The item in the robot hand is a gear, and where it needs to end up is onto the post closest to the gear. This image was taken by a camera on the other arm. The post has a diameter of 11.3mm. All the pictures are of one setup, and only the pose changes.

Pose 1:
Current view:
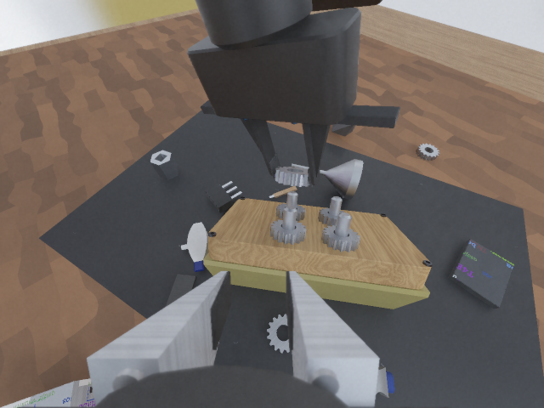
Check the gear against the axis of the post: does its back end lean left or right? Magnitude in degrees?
0.0°
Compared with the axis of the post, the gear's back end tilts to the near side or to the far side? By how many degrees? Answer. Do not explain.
0.0°
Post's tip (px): (290, 207)
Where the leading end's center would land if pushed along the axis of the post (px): (290, 207)
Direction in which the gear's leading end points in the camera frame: [-0.09, 0.93, 0.35]

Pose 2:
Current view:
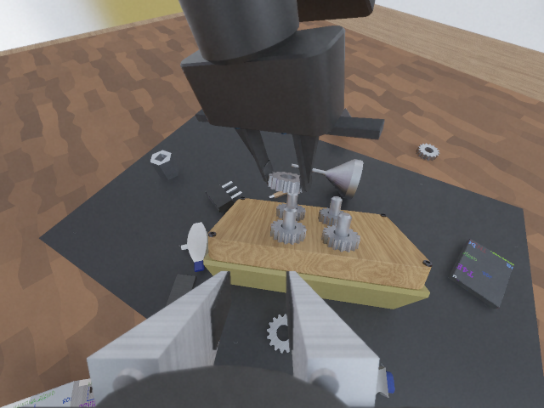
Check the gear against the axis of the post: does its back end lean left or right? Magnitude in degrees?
Right, 2.7°
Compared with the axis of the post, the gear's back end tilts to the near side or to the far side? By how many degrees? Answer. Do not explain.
Near side, 1.8°
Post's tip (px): (290, 207)
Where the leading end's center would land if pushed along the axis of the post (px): (284, 206)
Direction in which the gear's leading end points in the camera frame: [-0.13, 0.92, 0.38]

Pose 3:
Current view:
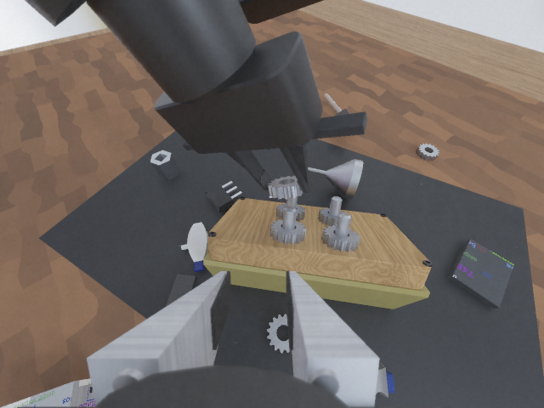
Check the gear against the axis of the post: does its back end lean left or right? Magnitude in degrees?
Left, 13.4°
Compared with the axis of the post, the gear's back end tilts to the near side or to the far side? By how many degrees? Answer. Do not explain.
Near side, 3.7°
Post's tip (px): (290, 207)
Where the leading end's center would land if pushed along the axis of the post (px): (286, 207)
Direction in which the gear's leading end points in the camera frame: [0.15, 0.91, 0.39]

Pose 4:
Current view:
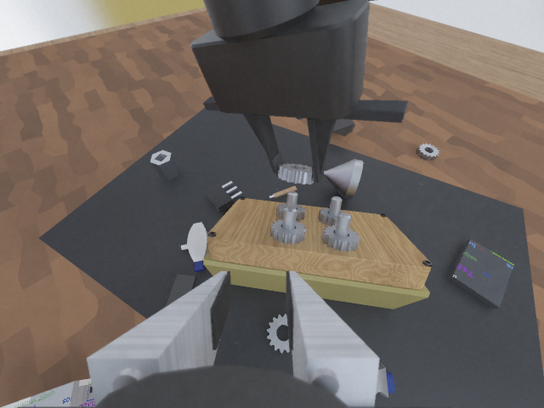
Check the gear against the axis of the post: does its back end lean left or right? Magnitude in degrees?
Right, 1.5°
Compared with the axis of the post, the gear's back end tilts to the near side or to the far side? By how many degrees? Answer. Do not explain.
Near side, 0.6°
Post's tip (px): (290, 207)
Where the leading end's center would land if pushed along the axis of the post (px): (293, 208)
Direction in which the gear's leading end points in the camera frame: [-0.11, 0.92, 0.36]

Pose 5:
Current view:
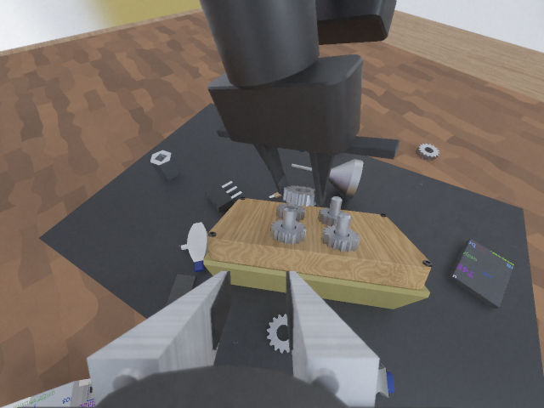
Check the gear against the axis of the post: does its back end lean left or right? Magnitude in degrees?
Right, 0.5°
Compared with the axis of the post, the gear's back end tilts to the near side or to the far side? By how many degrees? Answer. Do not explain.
Far side, 2.5°
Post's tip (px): (290, 207)
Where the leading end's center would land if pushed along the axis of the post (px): (300, 207)
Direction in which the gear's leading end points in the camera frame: [-0.10, 0.95, 0.31]

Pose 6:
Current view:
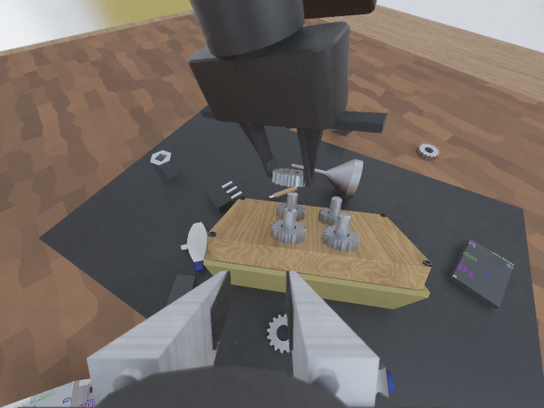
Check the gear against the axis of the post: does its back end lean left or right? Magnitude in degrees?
Left, 0.4°
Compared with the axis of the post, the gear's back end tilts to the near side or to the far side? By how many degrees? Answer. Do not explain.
Far side, 1.2°
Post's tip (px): (290, 207)
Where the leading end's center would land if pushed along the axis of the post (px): (287, 204)
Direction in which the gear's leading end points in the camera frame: [-0.08, 0.94, 0.33]

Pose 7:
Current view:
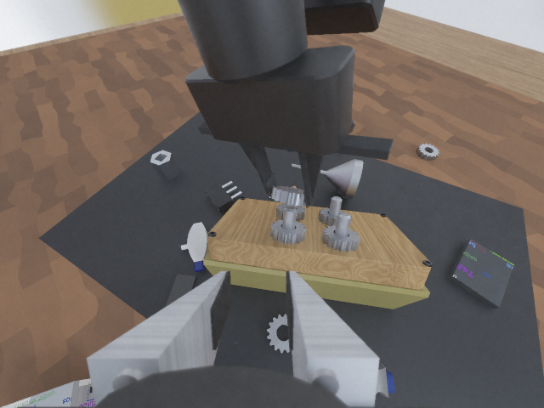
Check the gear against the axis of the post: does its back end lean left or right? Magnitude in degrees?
Right, 3.9°
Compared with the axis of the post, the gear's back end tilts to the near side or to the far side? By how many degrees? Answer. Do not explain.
Far side, 7.4°
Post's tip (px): (290, 207)
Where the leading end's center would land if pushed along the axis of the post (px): (289, 209)
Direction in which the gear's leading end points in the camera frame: [-0.17, 0.96, 0.23]

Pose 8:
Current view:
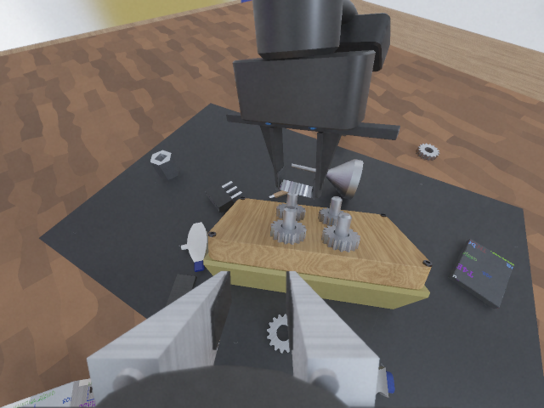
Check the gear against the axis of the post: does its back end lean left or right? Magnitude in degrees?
Right, 7.7°
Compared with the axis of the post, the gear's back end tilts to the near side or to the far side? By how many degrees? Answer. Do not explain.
Far side, 15.5°
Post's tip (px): (290, 207)
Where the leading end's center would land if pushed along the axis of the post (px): (295, 204)
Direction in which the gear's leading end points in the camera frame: [-0.25, 0.96, 0.10]
